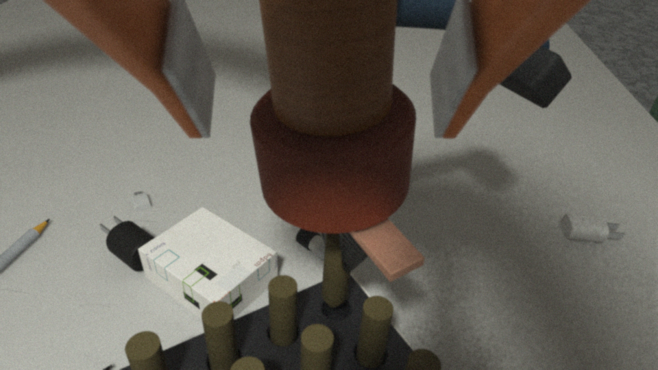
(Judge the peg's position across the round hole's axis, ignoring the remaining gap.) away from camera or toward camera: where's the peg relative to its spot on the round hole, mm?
toward camera, 1.6 mm
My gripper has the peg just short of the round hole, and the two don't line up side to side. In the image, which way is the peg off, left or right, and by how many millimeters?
Left, 2.1 mm
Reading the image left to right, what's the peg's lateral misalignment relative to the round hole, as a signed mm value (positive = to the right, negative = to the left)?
-2.1 mm
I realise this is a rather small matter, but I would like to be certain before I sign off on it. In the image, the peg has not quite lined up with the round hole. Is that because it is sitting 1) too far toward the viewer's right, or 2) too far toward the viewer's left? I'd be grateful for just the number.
2
